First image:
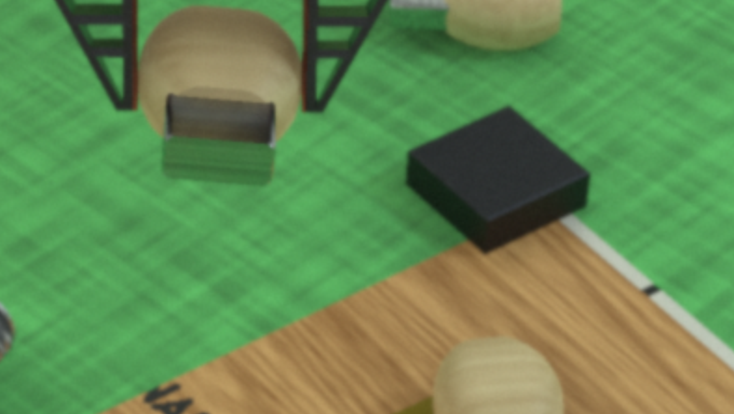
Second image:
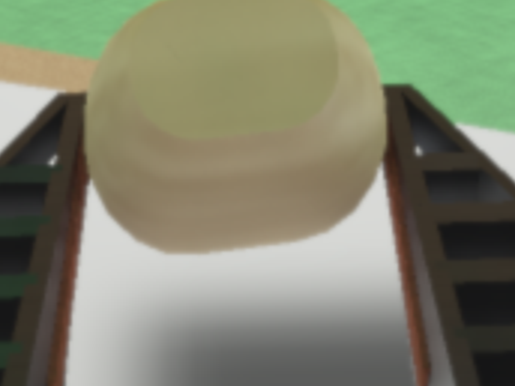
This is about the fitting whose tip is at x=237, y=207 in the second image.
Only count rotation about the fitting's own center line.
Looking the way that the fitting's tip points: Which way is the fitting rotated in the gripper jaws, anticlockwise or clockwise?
Anticlockwise
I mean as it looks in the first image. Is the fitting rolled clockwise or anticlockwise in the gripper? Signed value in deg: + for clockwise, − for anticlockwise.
+5
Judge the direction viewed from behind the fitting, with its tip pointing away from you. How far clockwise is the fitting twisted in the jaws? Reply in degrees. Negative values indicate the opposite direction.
-5
